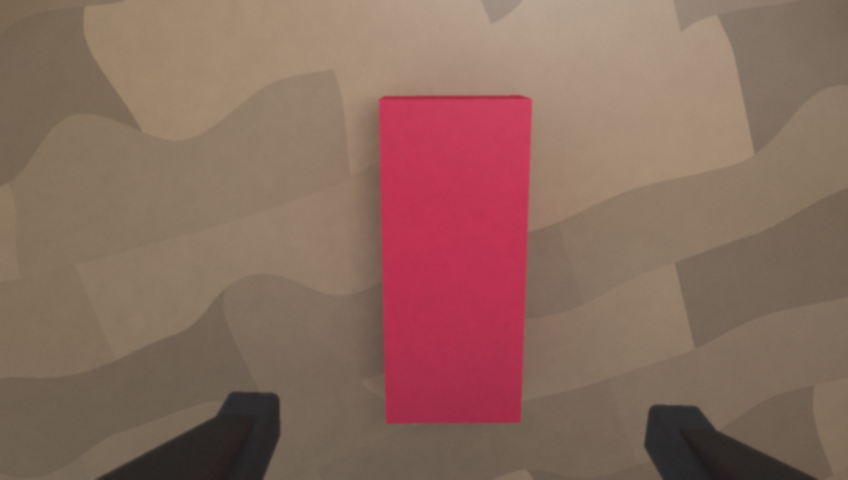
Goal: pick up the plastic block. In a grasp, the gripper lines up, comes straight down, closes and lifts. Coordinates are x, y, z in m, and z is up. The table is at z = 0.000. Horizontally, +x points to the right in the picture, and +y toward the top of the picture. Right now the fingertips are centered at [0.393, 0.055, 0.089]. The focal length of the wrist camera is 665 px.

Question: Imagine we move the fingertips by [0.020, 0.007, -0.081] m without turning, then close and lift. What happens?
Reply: A finger hits the plastic block on the way in.
